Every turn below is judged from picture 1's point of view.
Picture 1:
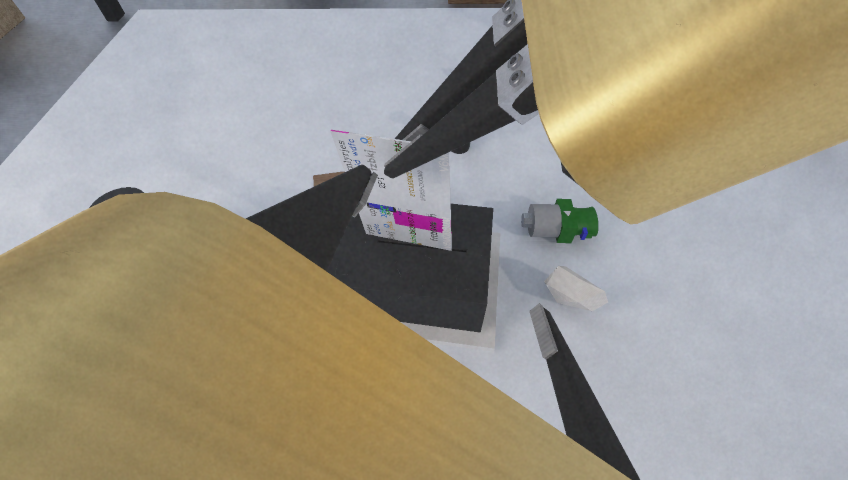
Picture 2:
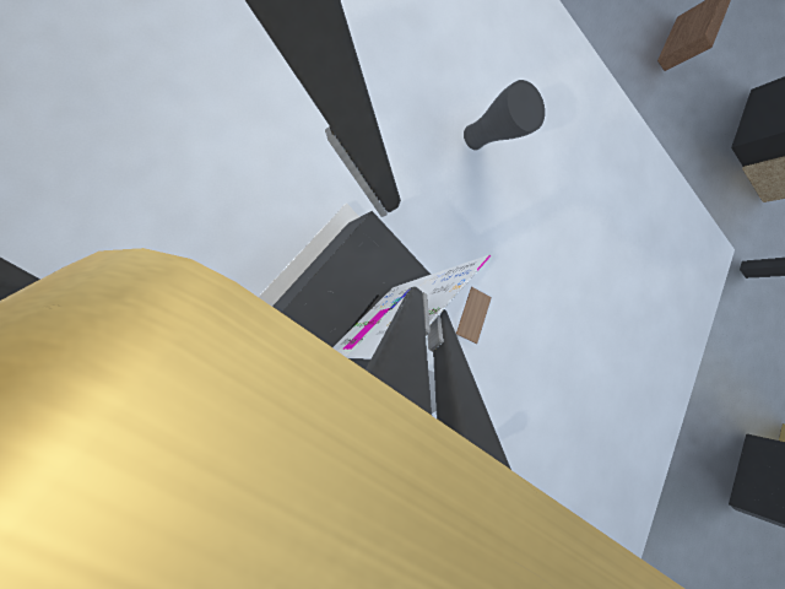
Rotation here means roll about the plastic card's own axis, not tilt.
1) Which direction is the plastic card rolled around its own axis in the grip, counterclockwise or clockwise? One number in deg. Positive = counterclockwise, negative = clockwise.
-13

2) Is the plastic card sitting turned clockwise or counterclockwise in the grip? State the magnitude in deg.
Clockwise, 13 degrees
